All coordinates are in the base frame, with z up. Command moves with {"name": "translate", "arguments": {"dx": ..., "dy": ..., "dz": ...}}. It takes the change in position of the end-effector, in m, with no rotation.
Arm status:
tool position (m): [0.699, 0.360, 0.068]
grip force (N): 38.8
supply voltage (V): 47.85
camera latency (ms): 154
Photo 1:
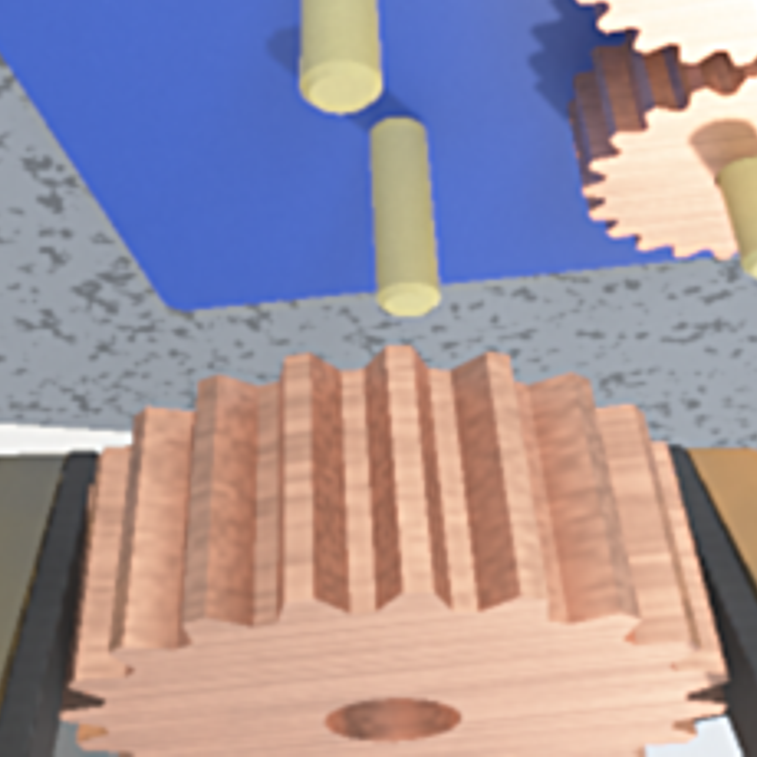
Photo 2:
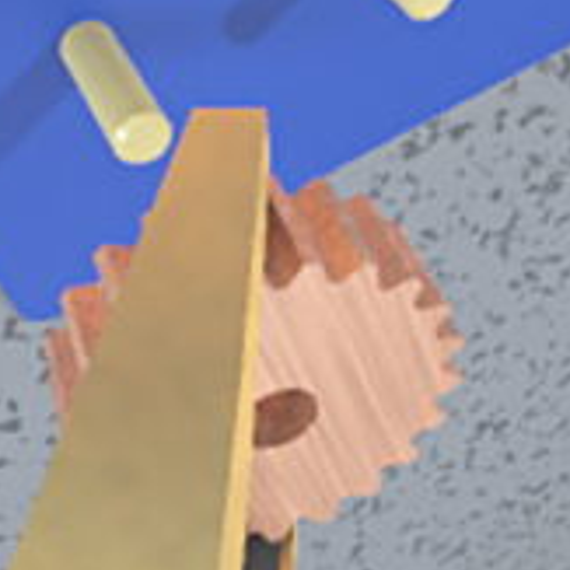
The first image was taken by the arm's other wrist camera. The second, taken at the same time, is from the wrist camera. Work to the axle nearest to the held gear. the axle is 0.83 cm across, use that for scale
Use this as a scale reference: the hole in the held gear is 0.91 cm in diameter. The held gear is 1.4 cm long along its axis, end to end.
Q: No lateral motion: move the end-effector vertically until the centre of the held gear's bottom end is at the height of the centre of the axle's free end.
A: {"name": "translate", "arguments": {"dx": 0.000, "dy": 0.000, "dz": -0.040}}
